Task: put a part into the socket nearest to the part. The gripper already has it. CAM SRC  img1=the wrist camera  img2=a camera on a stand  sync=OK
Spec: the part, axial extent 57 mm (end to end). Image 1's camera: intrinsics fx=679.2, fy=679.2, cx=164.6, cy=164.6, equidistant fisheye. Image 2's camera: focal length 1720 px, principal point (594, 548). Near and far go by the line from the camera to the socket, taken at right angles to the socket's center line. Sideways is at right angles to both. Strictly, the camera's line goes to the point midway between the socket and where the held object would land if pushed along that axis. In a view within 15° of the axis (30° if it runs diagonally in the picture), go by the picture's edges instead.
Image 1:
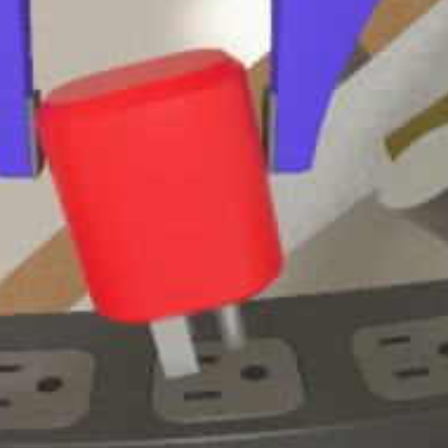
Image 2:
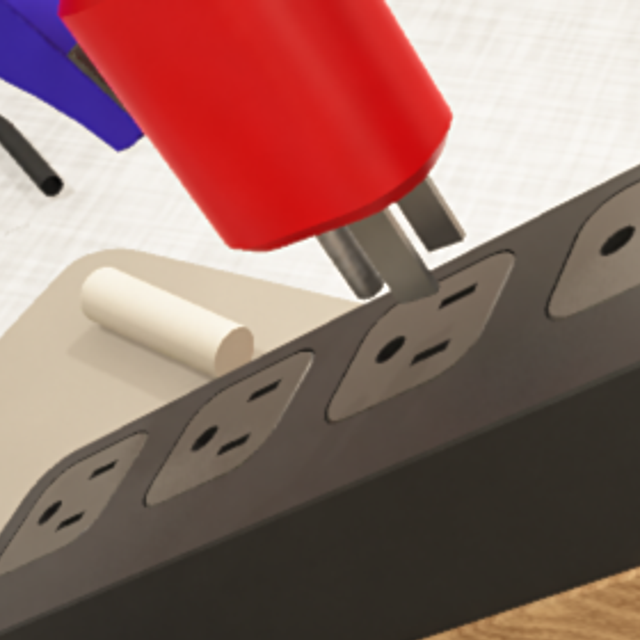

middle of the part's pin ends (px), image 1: (206, 350)
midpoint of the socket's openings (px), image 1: (226, 375)
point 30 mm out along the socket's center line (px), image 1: (218, 244)
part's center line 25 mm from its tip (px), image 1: (178, 240)
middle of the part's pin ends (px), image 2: (405, 280)
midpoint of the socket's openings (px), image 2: (418, 336)
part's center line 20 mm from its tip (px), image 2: (328, 164)
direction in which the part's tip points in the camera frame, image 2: [0.46, 0.70, 0.54]
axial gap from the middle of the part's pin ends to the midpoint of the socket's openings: 8 mm
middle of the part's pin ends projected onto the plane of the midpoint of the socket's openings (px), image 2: (440, 319)
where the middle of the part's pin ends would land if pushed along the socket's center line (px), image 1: (209, 381)
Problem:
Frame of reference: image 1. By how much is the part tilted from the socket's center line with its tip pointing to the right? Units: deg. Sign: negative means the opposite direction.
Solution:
9
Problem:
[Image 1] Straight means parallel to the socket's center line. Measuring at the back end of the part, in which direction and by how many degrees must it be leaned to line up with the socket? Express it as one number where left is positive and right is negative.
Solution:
-9°
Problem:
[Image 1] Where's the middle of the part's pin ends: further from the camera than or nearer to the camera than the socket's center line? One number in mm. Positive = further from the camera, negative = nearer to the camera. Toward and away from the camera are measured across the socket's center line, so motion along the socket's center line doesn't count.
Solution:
-2
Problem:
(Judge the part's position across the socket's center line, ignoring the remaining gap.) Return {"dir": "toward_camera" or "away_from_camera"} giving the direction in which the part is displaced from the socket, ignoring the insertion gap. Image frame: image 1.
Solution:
{"dir": "toward_camera"}
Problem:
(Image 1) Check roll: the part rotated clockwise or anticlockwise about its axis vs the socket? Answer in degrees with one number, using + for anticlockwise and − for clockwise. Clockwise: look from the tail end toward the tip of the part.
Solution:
2
